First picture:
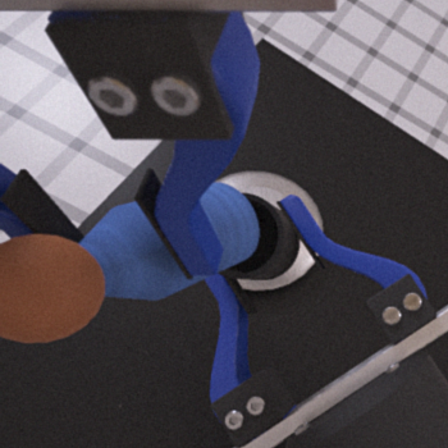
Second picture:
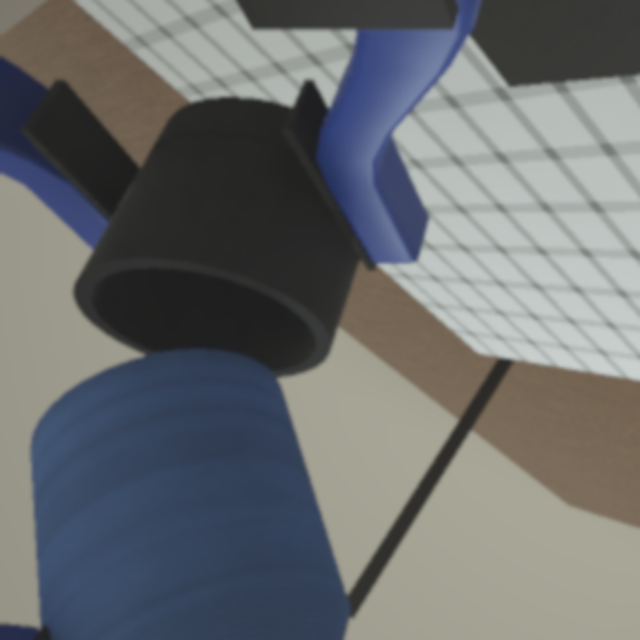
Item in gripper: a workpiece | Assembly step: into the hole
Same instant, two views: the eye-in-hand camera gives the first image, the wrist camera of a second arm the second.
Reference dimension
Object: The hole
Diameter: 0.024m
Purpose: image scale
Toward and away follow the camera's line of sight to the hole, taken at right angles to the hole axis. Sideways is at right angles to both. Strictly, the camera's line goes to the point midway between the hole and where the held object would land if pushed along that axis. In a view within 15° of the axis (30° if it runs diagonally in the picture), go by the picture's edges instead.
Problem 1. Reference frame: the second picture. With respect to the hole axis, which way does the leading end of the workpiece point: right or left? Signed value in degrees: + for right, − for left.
-23

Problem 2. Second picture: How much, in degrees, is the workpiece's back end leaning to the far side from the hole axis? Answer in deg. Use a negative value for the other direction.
-25

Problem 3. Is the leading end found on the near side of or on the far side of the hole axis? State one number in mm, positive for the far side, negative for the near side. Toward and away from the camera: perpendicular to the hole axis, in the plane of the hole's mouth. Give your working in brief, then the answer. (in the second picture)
The second picture: leading end at (166, 423), hole at (208, 325)
The first picture: leading end at (227, 222), hole at (240, 235)
Let g be the gap along the axis, d the offset away from the second picture's camera, and s the offset to the right in the second picture
s ≈ 0.1 mm
In the second picture it looks 11.4 mm out along the axis: 0.9 g + 0.43 d = 11.4
In the first picture it looks -2.3 mm across the axis (down is positive): -0.96 d + 0.28 s = -2.3
Solving: g = 11.5 mm, d = 2.4 mm
So: 2.4
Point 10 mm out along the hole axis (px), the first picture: (228, 231)
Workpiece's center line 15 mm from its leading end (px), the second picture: (188, 534)
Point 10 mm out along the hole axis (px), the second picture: (174, 403)
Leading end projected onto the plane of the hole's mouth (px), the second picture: (205, 334)
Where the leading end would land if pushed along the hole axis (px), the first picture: (240, 227)

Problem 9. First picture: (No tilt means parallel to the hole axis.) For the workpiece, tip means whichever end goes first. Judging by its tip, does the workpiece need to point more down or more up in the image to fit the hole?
down

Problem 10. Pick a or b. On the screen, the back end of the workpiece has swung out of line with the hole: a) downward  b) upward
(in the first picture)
a
